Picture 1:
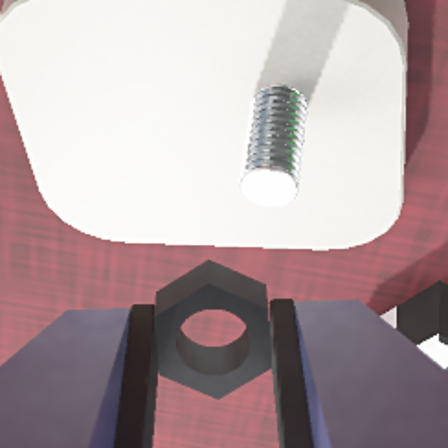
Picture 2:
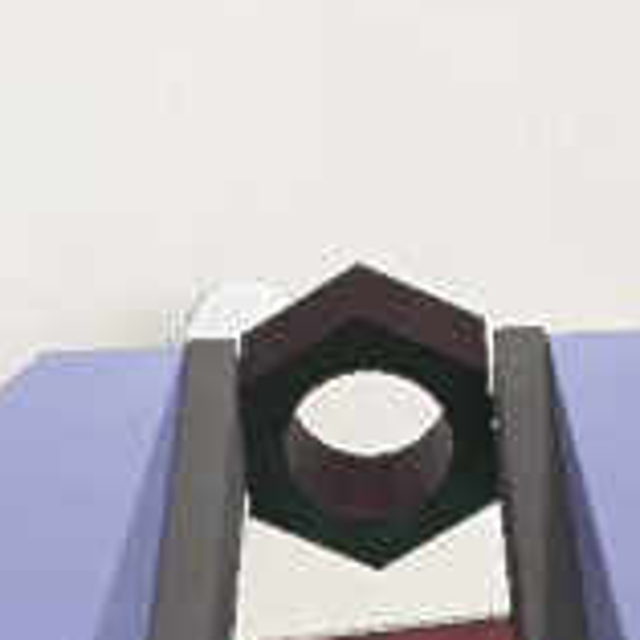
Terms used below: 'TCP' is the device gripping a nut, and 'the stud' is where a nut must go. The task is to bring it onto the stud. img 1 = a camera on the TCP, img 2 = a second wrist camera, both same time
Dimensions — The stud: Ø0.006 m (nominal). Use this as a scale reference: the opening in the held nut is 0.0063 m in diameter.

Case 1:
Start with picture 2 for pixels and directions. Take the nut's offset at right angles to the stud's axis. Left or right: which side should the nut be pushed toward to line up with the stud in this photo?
left
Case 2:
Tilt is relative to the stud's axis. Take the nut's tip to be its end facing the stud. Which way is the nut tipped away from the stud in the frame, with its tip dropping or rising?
rising
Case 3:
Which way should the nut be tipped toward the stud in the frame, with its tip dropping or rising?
dropping
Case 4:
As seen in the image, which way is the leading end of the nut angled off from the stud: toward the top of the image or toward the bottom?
top
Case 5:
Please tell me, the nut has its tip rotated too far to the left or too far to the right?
Too far to the right.
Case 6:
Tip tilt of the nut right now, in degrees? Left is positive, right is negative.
-6°
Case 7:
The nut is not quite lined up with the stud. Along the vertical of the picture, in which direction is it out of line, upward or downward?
Downward
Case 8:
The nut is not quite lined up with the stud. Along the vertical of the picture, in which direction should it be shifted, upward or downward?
Upward
